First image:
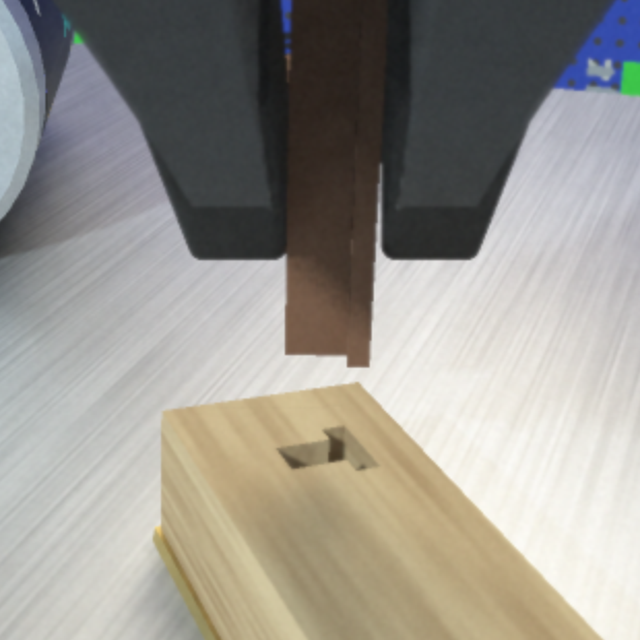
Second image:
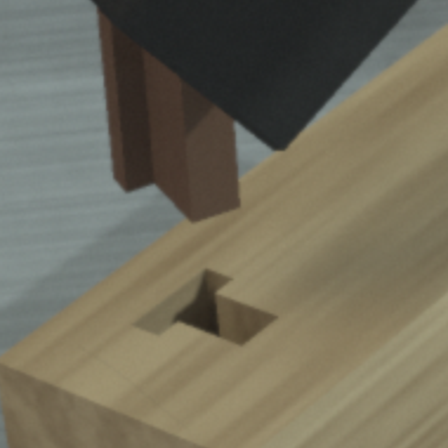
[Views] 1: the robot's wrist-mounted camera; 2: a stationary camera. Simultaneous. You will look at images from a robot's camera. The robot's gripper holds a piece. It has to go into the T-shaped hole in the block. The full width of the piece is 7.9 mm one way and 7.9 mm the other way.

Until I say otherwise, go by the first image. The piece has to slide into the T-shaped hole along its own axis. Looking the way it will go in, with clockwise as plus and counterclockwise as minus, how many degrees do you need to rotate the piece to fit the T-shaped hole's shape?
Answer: -24°
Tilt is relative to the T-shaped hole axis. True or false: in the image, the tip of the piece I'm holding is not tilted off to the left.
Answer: True
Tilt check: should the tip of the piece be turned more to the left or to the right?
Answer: left
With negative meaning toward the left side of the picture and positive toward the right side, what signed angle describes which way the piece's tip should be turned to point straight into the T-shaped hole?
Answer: -2°
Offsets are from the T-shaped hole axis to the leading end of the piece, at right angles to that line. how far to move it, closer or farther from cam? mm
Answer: closer, 0.9 mm
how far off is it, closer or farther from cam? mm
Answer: farther, 0.9 mm
